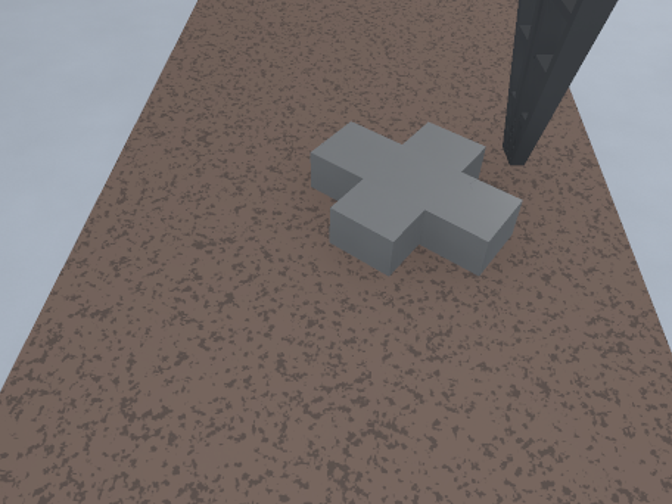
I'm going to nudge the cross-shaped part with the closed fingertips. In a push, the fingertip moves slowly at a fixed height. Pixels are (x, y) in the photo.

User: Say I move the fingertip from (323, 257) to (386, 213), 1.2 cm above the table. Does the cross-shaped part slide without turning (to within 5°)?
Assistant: Yes.
